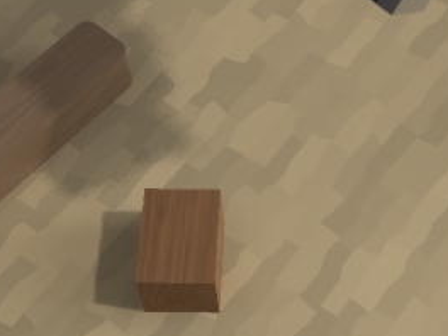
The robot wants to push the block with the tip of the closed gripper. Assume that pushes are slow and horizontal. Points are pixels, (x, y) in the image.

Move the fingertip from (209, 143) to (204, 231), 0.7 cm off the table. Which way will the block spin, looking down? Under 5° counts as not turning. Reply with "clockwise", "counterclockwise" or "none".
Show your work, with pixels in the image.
In the image, it goes mostly down.
The center of mass is at (182, 251). Projected to the push's height, it's at (183, 258).
The push's line passes right of the center of mass.
Pushing down, right of the center of mass, turns it clockwise.
Answer: clockwise
